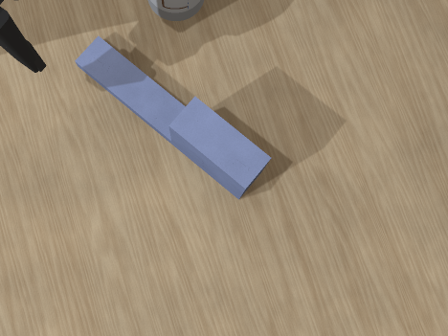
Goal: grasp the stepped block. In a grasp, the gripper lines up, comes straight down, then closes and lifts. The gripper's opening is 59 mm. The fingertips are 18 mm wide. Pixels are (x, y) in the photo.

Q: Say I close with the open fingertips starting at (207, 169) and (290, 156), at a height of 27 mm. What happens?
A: A finger hits the stepped block on the way in.
